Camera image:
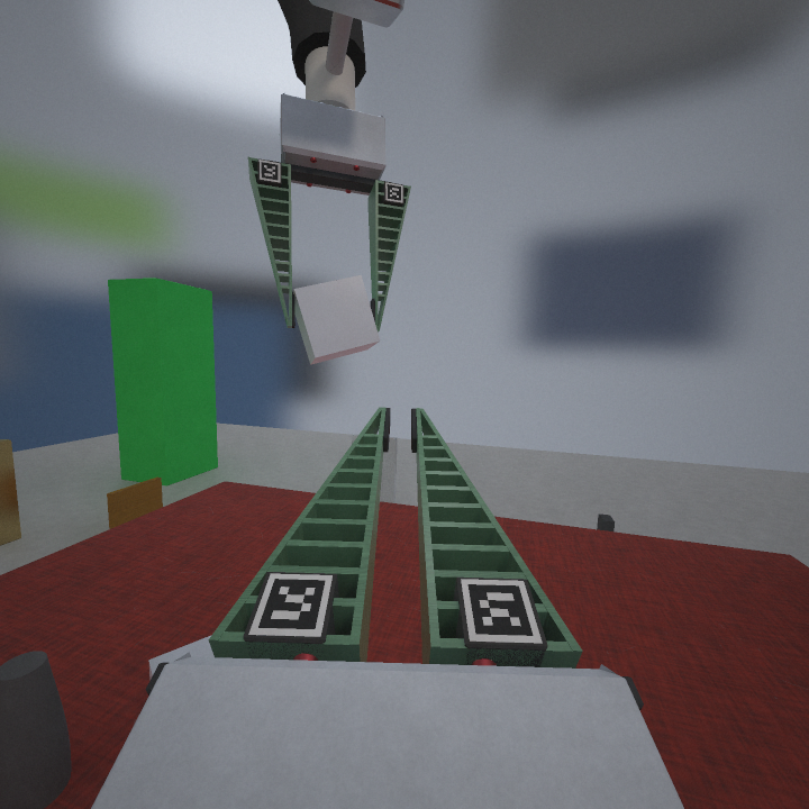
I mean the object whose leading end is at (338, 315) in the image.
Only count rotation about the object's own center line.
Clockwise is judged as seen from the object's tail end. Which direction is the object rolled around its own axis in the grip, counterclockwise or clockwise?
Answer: clockwise
